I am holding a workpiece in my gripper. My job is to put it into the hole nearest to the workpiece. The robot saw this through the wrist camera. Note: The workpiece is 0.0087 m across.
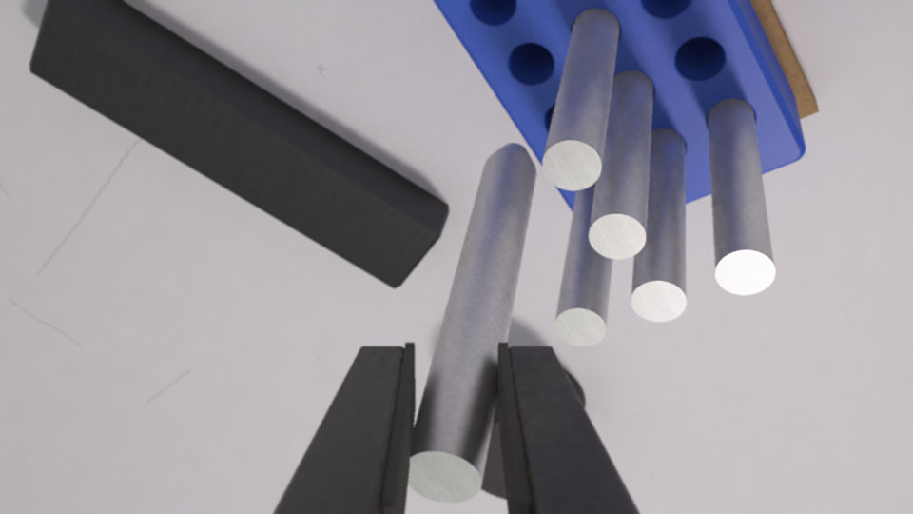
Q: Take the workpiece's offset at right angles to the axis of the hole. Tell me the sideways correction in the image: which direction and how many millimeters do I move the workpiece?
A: Left, 1.5 mm
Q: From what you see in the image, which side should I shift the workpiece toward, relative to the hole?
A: The left
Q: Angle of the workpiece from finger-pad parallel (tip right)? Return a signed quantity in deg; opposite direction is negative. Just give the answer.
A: 10
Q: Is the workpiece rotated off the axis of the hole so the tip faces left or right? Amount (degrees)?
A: Left, 2 degrees
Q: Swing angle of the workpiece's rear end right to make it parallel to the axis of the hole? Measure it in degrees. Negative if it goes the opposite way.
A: -2
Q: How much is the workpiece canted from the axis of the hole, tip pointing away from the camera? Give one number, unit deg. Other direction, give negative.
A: 0
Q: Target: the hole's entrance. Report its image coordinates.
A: (531, 64)
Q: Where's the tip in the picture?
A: (513, 155)
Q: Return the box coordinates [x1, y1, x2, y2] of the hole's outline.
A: [508, 43, 553, 85]
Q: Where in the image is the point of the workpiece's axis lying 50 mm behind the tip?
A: (465, 369)
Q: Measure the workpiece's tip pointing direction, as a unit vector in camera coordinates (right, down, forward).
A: [0.17, -0.61, 0.77]
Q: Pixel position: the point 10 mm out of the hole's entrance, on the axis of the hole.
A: (524, 88)
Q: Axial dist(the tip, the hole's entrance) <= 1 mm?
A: No
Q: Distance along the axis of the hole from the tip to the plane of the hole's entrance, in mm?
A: 33.8 mm
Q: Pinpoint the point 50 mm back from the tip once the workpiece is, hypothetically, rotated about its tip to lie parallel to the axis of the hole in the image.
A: (454, 368)
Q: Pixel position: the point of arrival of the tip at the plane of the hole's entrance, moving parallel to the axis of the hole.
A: (539, 65)
